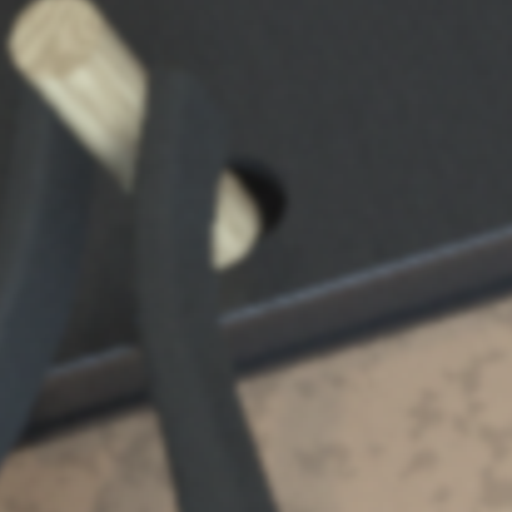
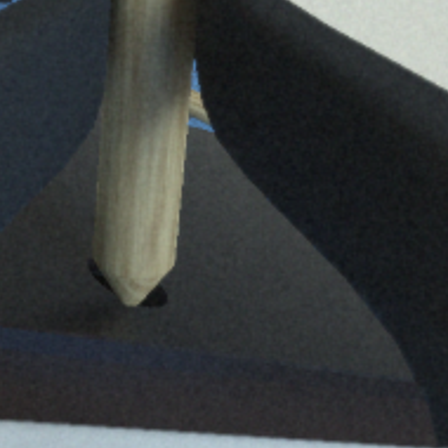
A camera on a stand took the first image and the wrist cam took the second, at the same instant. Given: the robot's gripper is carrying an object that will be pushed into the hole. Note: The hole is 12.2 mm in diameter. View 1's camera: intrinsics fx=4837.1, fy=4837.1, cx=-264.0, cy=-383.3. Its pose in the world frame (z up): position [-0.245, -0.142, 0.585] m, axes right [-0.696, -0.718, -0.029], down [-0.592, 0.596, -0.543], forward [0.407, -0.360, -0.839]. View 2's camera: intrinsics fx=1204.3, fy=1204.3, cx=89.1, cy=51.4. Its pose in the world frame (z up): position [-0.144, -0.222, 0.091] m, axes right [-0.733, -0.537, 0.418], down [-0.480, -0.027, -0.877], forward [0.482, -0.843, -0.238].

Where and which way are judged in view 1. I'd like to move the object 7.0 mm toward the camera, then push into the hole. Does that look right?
Not yet. That move goes the wrong way. Swing the object's top 21° right and 5° away from the camera, pivoting on its leading end. Shift the object 7.0 mm away from the camera. Then slide it straight in.
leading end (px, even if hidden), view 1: x=232, y=245
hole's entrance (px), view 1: x=239, y=198
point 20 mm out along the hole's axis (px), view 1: x=248, y=127
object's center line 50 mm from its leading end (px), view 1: x=97, y=85
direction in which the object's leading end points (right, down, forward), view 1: [0.40, 0.48, 0.78]
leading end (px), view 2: x=130, y=299
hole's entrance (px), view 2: x=127, y=280
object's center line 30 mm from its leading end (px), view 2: x=147, y=89
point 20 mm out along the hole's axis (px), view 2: x=191, y=156
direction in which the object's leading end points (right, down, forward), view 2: [-0.06, 0.94, 0.34]
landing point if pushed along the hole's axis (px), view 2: x=128, y=303
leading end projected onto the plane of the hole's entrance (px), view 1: x=231, y=248
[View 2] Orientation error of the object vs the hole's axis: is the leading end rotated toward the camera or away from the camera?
away
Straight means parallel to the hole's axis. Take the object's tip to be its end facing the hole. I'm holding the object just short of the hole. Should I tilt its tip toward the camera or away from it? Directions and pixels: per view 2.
Toward the camera.
